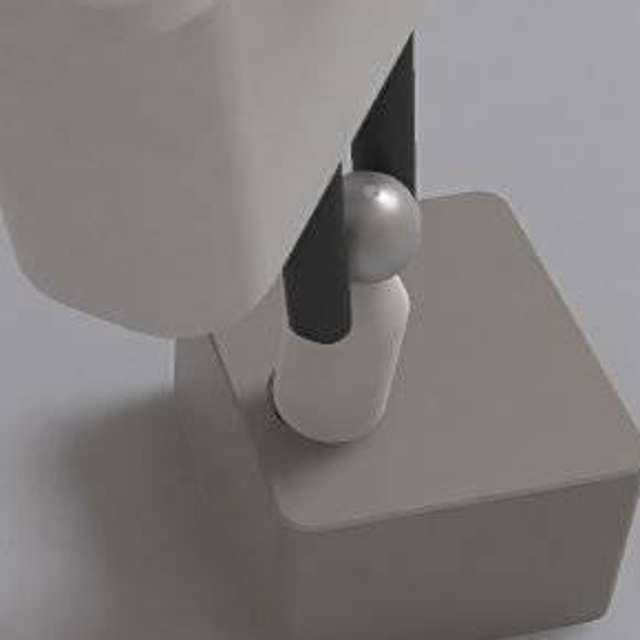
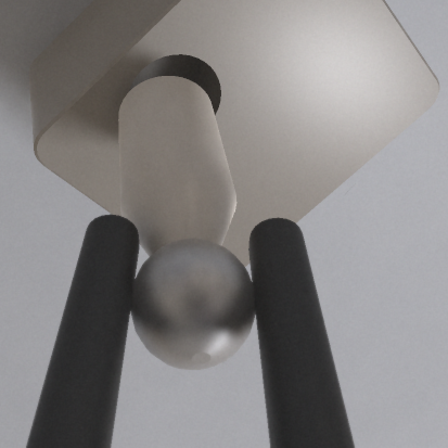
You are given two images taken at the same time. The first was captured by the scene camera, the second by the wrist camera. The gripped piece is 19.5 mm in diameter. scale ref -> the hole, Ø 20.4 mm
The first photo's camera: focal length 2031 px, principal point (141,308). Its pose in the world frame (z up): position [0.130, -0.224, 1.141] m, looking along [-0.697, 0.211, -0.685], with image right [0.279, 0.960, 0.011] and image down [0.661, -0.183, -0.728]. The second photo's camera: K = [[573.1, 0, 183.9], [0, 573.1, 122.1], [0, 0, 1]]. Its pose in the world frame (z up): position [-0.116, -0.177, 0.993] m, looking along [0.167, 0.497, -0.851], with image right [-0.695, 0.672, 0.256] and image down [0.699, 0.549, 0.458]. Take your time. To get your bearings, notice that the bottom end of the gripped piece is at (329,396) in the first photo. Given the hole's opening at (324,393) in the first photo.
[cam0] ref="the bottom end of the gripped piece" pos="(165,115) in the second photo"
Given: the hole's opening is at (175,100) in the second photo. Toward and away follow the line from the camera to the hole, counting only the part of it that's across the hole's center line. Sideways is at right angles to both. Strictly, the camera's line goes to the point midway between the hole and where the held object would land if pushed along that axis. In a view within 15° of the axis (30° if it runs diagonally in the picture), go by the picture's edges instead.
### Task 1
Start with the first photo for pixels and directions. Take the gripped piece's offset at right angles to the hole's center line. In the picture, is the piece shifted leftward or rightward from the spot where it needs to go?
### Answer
It's shifted rightward.

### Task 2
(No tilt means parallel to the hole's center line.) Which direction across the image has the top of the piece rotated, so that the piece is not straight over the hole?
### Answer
Right

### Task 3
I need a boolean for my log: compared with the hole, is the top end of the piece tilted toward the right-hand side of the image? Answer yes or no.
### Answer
yes

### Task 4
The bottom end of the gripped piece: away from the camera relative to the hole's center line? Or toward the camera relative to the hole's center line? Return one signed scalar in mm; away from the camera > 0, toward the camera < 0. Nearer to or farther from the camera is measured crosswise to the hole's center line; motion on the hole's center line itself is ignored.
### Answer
-3

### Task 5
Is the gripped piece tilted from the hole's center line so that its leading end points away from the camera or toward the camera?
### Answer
away
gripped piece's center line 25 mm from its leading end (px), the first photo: (347,310)
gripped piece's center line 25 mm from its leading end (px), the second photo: (177,197)
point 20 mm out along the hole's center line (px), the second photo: (201,147)
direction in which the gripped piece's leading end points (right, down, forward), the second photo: [-0.11, -0.57, 0.82]
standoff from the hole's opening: 3 mm
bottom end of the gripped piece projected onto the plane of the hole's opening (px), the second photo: (162,109)
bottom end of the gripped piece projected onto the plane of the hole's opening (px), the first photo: (327,407)

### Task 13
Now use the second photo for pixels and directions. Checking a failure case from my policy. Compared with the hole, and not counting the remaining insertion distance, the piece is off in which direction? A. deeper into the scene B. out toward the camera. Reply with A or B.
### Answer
A

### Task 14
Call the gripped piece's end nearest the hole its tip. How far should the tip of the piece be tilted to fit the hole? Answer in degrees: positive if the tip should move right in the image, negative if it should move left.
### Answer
-11°

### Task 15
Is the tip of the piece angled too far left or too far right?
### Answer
Too far right
